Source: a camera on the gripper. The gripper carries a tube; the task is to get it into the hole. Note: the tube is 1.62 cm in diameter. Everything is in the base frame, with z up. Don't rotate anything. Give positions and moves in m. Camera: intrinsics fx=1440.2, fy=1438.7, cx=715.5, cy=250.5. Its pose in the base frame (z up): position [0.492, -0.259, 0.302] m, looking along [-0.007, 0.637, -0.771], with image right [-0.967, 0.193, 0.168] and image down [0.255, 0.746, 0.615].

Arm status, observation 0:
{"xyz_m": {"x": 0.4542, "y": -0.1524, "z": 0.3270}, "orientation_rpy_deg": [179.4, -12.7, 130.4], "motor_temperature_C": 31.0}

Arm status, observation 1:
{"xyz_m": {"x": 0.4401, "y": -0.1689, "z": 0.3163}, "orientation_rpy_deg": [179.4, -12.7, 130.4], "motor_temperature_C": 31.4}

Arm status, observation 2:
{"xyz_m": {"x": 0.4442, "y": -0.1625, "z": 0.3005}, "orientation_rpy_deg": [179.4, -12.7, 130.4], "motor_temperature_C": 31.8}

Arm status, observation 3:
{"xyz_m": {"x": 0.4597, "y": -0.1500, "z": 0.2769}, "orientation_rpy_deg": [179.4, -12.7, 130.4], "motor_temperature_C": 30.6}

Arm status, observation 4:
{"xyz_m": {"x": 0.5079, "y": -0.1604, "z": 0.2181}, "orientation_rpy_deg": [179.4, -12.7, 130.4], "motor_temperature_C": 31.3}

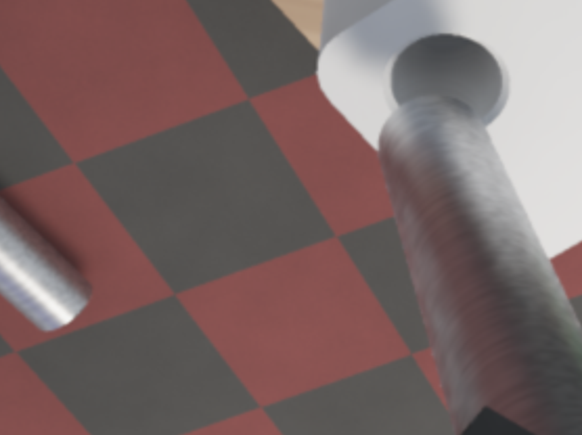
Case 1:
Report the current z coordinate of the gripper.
0.2181

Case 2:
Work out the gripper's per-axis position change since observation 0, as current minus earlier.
{"x": 0.0537, "y": -0.0080, "z": -0.1089}

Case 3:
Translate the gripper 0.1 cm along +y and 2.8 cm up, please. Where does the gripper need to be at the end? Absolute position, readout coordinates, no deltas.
{"x": 0.5079, "y": -0.1594, "z": 0.2461}

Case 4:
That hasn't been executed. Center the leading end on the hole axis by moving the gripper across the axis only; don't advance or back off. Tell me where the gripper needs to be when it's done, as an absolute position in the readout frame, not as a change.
{"x": 0.5048, "y": -0.1631, "z": 0.2181}
